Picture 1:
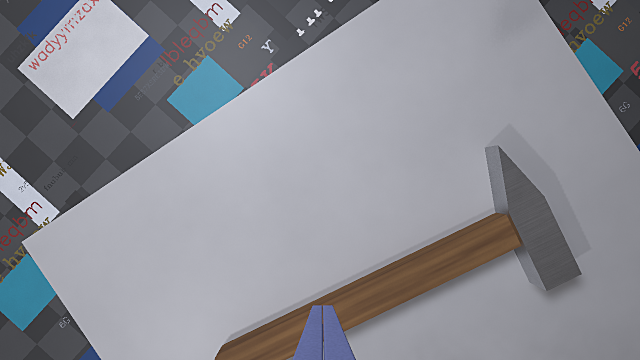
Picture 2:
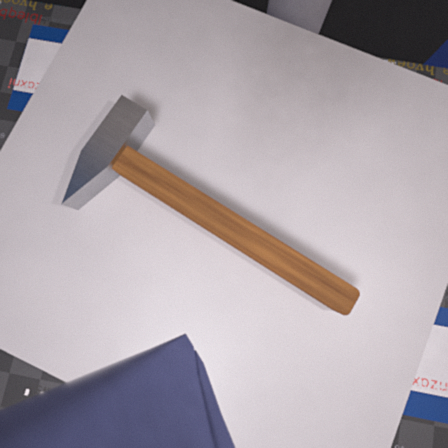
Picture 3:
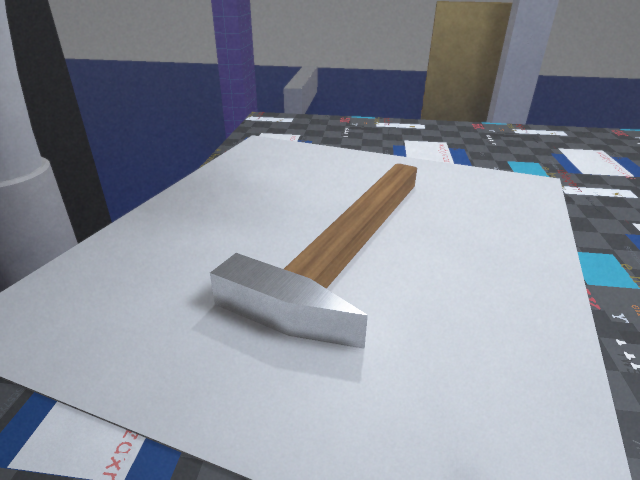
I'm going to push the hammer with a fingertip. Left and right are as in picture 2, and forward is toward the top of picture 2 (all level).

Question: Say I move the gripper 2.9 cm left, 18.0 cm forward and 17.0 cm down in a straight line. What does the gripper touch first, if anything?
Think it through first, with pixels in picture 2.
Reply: Path of the gripper's tip: [164, 368] to [179, 75]
Height above the table: 19.8 cm to 2.8 cm
Nothing is in the way.
Answer: Nothing
